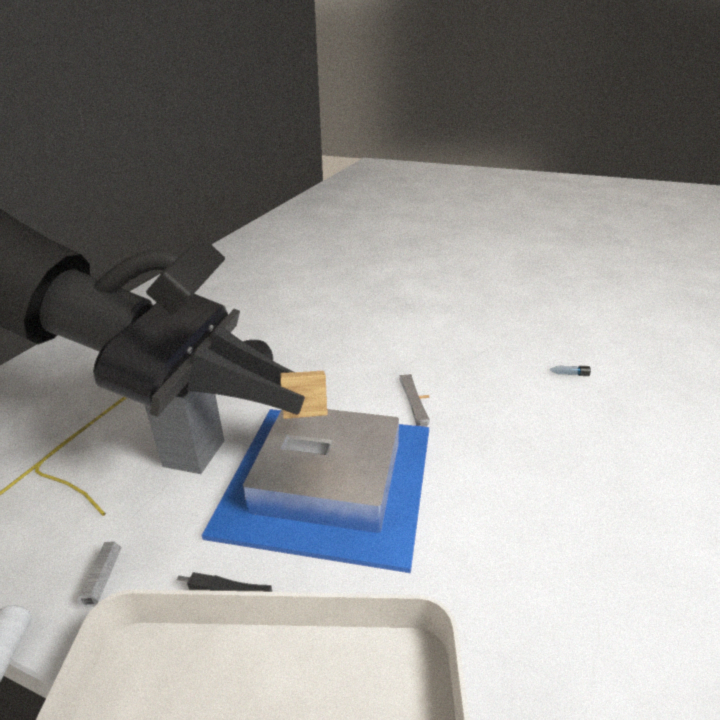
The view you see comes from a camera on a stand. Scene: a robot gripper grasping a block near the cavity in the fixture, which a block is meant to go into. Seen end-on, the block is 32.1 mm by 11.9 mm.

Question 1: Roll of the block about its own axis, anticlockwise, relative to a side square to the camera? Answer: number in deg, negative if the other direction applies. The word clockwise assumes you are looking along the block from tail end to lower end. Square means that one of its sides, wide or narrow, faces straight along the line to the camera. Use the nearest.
+2
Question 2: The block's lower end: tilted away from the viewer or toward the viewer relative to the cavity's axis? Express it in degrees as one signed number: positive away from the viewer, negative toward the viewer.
-16
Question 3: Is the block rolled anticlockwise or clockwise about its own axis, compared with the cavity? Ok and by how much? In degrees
21 degrees anticlockwise
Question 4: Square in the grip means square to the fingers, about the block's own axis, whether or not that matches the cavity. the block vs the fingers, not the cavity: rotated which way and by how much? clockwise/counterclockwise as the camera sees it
counterclockwise, 21°
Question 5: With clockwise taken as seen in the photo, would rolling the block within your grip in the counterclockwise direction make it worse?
Yes
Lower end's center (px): [305, 414]
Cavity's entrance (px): [306, 444]
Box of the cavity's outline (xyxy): [283, 436, 329, 453]
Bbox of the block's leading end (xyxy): [283, 409, 326, 418]
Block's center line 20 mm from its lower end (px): [303, 388]
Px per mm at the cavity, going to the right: 1.3
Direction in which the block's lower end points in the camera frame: [0.02, 0.96, 0.30]
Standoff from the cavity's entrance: 31 mm
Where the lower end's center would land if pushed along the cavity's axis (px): [307, 445]
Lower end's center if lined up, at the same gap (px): [304, 413]
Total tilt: 16 degrees
